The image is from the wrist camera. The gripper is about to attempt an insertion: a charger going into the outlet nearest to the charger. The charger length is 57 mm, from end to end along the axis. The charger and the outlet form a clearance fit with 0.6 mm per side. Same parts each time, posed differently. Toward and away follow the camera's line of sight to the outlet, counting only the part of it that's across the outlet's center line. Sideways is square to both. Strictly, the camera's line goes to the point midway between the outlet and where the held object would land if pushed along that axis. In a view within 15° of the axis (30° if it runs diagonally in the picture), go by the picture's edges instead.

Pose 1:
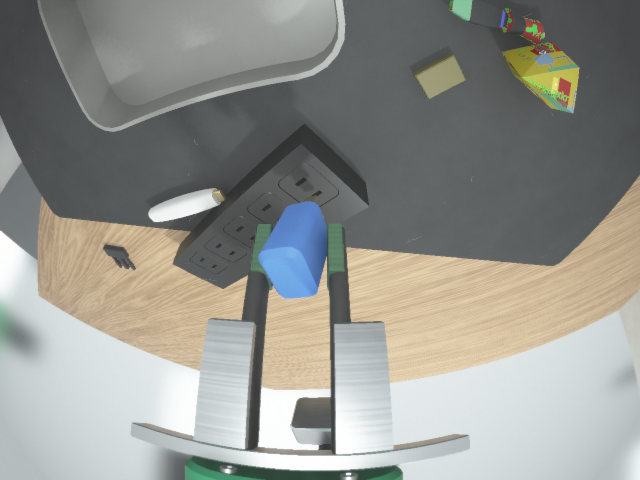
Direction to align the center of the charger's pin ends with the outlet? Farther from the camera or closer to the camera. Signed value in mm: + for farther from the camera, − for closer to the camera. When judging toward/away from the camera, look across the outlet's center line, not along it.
-3.9

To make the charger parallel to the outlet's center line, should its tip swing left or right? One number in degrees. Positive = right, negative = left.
-10

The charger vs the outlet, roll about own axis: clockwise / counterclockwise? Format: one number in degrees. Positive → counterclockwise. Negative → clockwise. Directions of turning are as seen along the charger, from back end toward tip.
-22

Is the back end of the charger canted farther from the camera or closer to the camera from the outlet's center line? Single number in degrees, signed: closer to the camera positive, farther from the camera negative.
15
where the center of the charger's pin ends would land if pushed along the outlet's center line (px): [315, 194]

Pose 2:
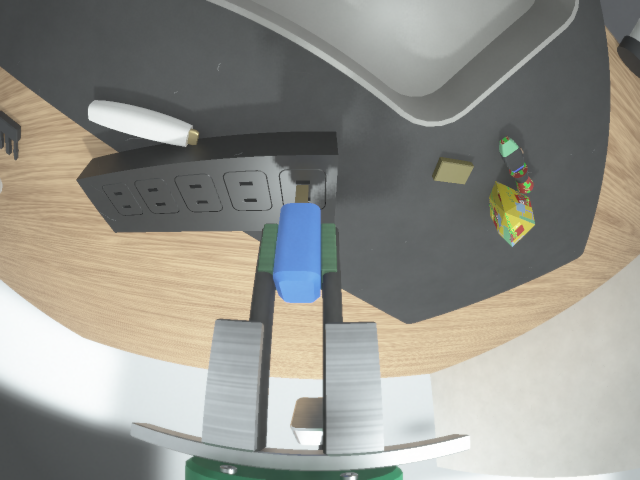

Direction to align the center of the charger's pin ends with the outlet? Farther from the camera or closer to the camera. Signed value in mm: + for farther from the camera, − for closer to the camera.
0.0

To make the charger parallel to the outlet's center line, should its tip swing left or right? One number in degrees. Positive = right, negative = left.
0

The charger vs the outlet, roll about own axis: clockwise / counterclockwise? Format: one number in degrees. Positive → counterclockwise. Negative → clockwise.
0

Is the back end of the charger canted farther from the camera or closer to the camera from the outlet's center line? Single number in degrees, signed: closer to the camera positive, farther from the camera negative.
0
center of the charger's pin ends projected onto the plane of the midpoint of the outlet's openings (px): [303, 191]

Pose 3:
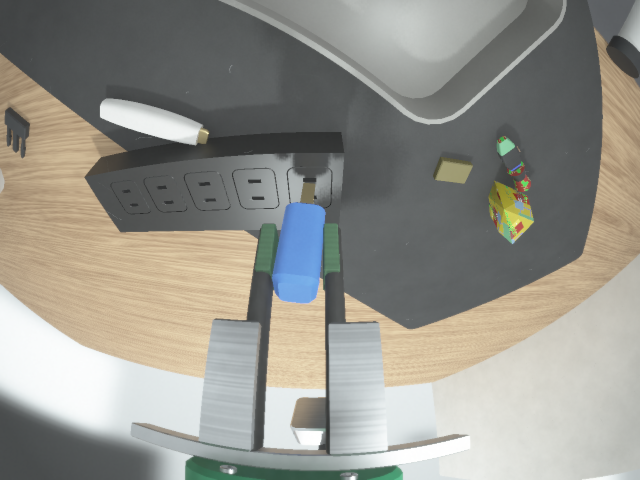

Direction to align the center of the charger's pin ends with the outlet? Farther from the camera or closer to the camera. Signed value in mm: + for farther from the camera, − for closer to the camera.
3.9

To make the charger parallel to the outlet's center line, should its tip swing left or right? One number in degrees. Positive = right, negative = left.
-4

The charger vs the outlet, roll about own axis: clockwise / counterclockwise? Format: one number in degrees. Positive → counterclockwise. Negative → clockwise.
-5

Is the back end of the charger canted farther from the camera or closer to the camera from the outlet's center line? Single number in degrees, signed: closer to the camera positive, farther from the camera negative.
-6
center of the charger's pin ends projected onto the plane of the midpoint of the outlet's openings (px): [309, 183]

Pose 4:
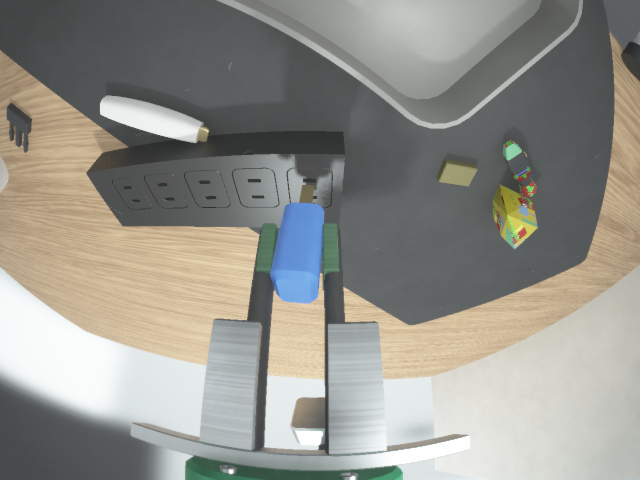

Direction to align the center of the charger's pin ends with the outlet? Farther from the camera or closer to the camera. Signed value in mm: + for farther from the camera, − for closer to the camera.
1.5

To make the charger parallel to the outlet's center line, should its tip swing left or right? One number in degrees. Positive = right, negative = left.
-3

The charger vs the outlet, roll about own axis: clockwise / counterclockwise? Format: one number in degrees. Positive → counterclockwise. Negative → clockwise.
0

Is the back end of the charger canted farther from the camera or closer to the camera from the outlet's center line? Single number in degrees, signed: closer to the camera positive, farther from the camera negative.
0
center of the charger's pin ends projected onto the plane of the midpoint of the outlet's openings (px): [309, 187]

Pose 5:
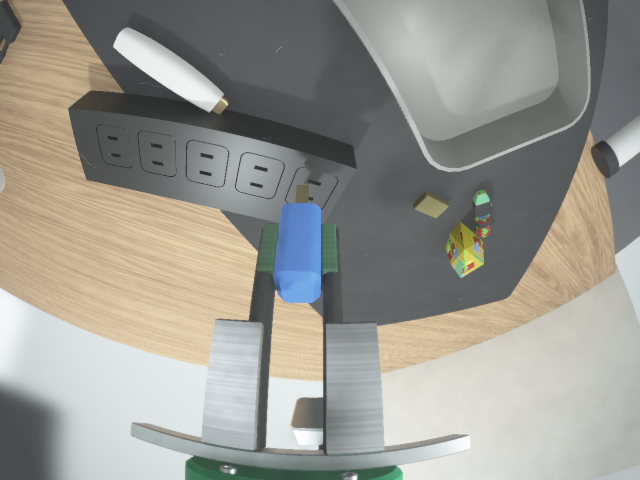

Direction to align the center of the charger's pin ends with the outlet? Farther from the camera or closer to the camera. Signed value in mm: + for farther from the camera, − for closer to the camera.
5.5

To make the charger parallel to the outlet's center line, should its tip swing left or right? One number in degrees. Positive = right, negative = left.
0

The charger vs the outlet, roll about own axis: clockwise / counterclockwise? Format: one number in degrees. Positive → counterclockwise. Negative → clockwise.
19

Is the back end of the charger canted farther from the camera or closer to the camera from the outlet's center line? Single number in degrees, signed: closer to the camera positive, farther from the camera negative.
0
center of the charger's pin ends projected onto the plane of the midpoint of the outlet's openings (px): [303, 183]

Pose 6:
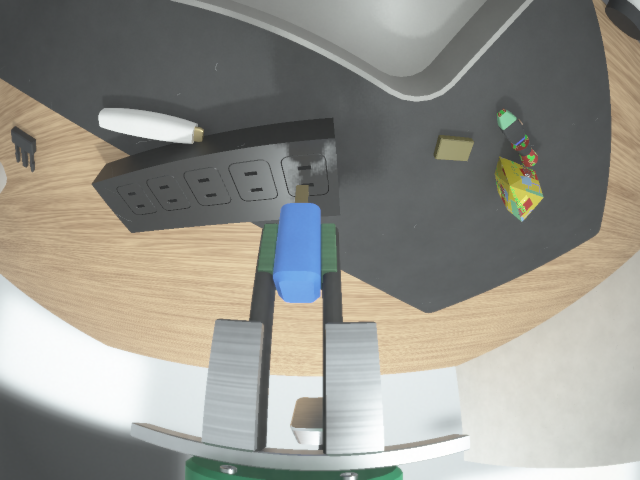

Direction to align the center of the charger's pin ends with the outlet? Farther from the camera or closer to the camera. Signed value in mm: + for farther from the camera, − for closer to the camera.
-2.2

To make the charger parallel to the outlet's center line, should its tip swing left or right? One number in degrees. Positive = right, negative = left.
0

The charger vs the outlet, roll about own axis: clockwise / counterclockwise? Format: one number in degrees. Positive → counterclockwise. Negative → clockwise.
-6

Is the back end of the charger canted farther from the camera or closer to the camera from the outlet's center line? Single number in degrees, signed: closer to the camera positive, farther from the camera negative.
0
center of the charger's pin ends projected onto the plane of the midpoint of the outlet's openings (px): [304, 179]

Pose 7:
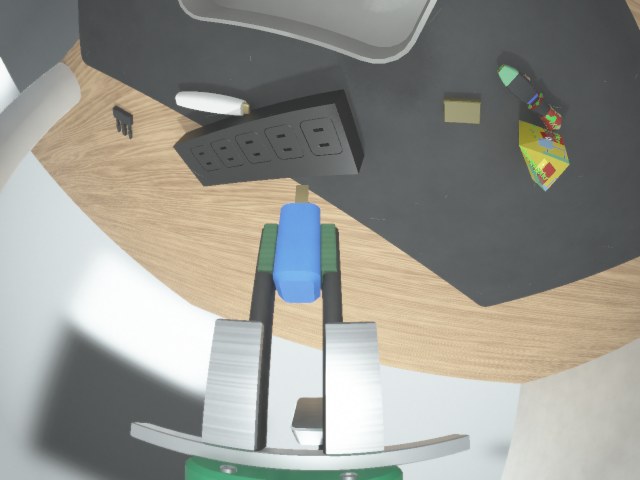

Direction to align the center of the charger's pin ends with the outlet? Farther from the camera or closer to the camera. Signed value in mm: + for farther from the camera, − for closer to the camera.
5.2

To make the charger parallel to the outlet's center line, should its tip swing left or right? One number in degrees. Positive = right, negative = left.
15

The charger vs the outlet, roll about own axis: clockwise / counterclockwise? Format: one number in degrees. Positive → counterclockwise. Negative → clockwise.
-20

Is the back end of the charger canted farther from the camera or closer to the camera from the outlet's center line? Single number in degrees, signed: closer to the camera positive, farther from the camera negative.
11
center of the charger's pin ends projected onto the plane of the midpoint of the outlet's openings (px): [332, 136]

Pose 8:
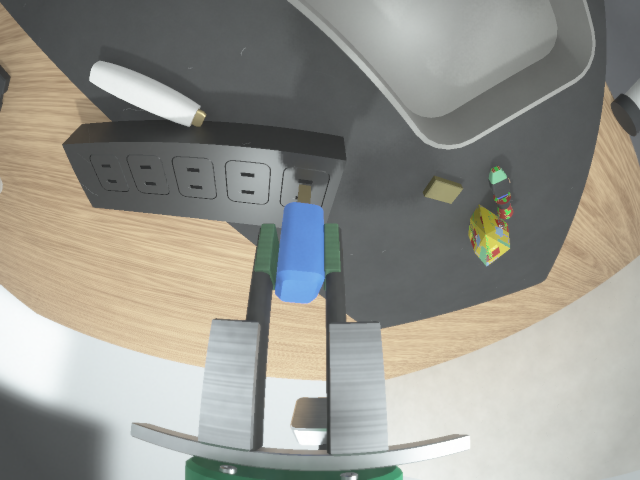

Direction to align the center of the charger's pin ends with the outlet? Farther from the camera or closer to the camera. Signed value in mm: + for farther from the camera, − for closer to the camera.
-0.2

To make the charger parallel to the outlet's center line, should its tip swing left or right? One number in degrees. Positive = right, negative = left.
0

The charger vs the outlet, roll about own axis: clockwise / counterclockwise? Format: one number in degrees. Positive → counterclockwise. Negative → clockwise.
0

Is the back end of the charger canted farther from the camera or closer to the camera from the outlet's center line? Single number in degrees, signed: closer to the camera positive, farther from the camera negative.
0
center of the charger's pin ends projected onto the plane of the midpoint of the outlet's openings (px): [303, 190]
